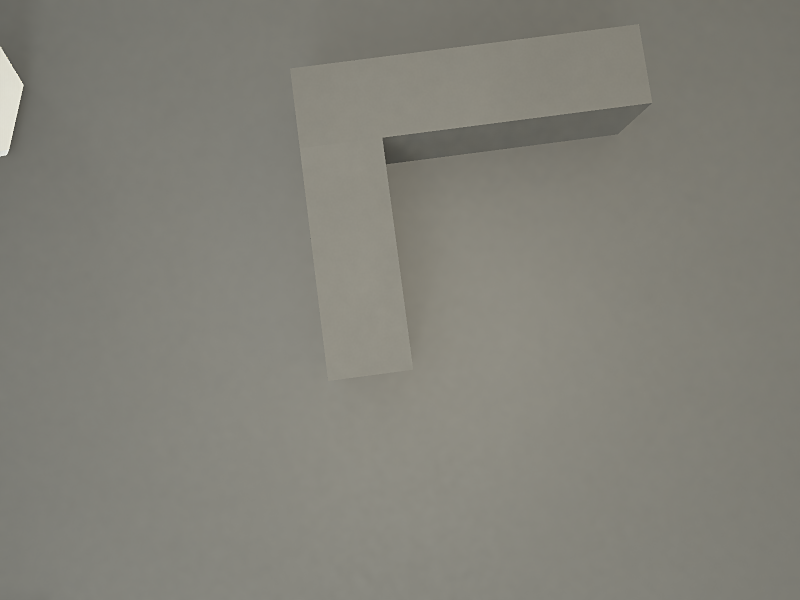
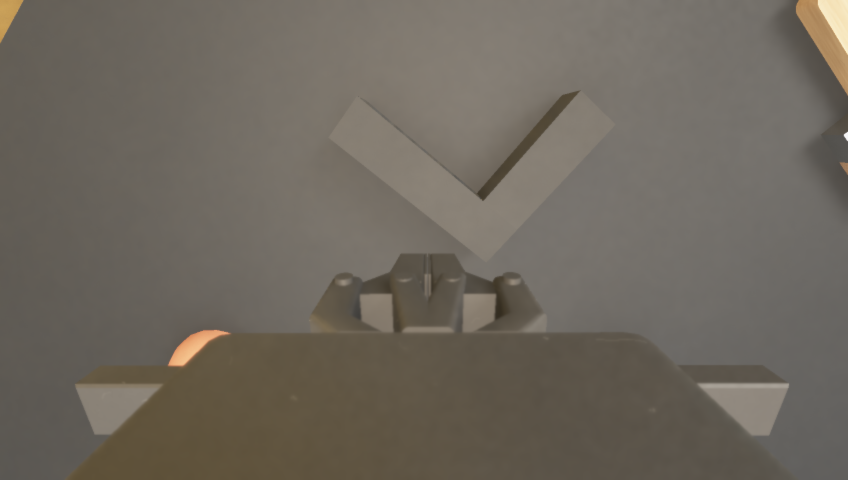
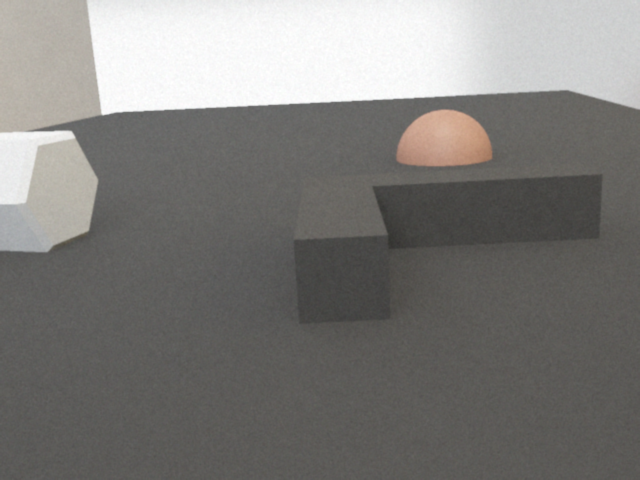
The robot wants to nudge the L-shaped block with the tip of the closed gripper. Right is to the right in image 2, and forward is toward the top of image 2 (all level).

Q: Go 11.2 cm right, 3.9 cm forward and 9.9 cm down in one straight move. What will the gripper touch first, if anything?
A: Nothing
